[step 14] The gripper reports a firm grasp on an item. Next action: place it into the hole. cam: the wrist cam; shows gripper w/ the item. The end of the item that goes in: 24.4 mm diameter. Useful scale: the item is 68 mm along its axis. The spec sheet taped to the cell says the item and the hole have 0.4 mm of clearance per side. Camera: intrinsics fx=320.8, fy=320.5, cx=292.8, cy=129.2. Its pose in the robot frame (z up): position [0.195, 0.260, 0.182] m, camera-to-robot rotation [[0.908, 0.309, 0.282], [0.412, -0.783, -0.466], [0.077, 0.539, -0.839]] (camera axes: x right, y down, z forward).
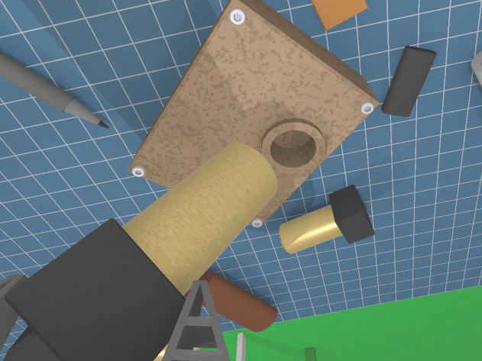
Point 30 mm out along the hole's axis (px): (298, 187)
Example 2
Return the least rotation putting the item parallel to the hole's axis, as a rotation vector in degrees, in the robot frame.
[-16, 32, 0]
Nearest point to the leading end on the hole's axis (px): (302, 221)
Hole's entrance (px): (293, 149)
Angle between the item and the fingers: 30 deg
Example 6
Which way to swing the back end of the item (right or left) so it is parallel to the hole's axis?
Right
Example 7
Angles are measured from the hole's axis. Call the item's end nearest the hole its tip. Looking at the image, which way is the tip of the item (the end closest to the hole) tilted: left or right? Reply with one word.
right
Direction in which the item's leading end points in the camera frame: [0.52, -0.48, 0.70]
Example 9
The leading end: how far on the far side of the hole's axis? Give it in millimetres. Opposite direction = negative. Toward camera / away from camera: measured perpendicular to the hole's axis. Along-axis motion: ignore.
-29.7
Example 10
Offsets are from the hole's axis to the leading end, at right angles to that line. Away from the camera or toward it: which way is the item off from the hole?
toward
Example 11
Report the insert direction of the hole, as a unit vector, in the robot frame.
[0.00, 0.00, -1.00]
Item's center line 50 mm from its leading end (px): (130, 281)
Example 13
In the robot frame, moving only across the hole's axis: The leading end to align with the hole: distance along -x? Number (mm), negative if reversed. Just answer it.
-29.1
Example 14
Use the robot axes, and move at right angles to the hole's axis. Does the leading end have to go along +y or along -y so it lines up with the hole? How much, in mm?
-y, 19.0 mm
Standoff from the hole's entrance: 50.4 mm
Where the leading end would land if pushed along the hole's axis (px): (255, 103)
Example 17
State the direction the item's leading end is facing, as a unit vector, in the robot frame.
[0.53, 0.26, -0.81]
